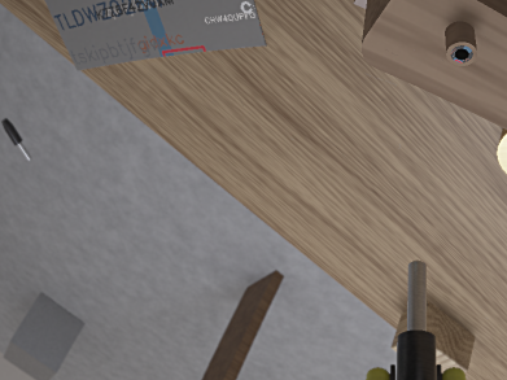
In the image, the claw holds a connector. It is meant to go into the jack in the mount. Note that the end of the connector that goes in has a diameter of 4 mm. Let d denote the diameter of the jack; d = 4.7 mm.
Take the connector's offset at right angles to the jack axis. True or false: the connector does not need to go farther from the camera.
False

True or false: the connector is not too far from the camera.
True

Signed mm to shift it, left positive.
-13.9 mm
